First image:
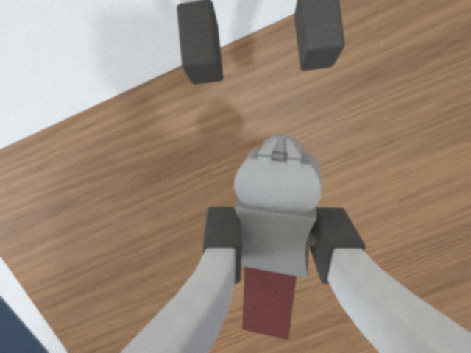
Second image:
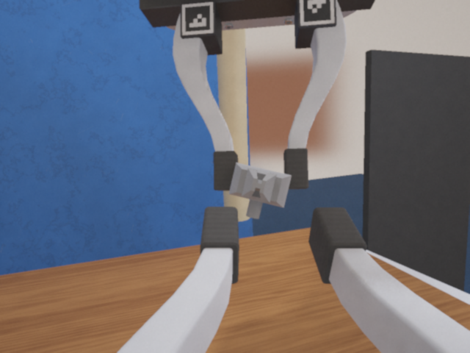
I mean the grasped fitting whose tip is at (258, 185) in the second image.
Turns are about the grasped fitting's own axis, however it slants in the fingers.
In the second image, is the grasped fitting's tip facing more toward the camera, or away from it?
Toward
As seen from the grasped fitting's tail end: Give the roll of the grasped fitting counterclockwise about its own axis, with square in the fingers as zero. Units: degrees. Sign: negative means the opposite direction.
+15
